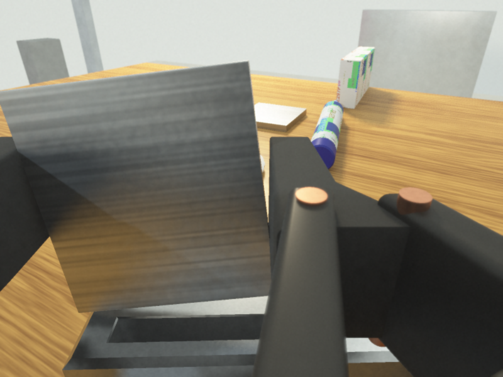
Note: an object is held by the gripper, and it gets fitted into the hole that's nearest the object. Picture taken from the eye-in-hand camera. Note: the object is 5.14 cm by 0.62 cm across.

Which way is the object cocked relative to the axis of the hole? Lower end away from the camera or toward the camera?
toward
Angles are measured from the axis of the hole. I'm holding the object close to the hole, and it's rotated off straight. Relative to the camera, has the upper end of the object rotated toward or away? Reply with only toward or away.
away
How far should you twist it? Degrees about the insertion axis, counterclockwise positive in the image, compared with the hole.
+1.5
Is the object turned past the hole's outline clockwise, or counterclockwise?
clockwise
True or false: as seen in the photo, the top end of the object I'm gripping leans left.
True
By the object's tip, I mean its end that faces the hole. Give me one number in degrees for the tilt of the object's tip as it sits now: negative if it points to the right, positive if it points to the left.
-4.6°
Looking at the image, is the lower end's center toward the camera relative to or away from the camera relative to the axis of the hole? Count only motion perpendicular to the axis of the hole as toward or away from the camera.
away
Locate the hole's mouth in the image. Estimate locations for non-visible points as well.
(216,327)
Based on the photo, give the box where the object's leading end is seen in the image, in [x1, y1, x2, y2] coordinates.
[78, 280, 276, 313]
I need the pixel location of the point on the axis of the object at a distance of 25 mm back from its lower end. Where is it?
(158,211)
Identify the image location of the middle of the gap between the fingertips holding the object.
(160,181)
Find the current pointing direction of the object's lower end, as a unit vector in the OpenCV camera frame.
[0.12, 0.93, 0.35]
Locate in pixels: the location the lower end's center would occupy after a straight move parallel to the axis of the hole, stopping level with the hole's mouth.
(180,310)
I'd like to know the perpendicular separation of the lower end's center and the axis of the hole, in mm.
11.6
